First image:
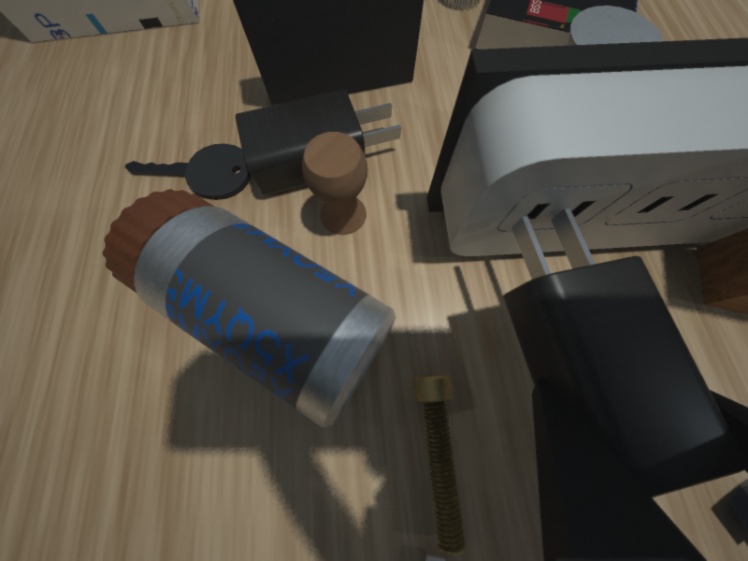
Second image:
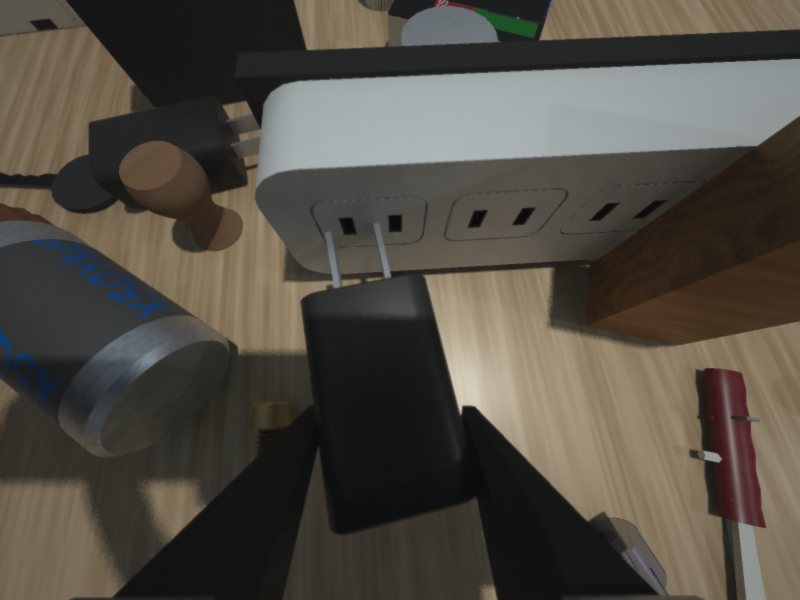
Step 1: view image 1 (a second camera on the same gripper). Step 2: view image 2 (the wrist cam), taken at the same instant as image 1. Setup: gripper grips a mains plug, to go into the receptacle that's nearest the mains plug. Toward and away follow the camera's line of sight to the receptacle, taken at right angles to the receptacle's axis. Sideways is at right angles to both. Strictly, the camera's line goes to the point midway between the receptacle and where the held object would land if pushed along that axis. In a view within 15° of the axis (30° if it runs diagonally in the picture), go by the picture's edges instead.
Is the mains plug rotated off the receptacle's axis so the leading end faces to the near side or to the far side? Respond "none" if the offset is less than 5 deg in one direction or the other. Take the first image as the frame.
Near side
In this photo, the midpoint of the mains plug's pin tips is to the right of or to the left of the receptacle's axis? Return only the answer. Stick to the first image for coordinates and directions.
Left
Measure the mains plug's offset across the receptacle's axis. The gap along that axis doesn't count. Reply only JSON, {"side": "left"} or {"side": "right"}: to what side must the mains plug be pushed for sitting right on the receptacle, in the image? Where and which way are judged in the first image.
{"side": "right"}
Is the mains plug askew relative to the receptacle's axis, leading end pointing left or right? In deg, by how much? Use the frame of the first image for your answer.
Left, 6 deg
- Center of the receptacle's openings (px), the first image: [557, 210]
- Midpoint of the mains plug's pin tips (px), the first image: [539, 217]
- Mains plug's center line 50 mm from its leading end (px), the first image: [616, 398]
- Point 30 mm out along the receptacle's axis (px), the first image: [588, 313]
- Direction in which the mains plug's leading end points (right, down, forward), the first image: [-0.21, -0.94, 0.28]
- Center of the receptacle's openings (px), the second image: [371, 225]
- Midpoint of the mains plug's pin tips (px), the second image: [353, 232]
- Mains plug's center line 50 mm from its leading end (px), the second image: [391, 426]
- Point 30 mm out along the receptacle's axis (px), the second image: [376, 334]
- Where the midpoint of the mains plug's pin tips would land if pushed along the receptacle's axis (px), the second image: [353, 228]
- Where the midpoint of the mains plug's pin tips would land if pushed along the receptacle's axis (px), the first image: [538, 213]
